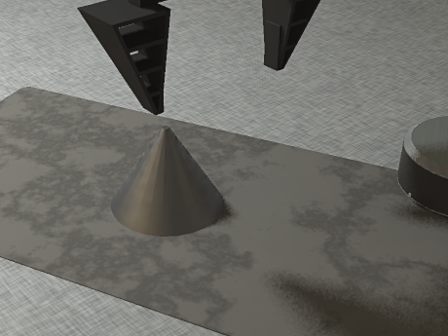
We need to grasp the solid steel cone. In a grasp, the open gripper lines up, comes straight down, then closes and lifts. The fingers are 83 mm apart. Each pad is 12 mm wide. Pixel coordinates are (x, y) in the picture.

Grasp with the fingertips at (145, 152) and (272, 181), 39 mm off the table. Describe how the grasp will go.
A finger hits the solid steel cone on the way in.
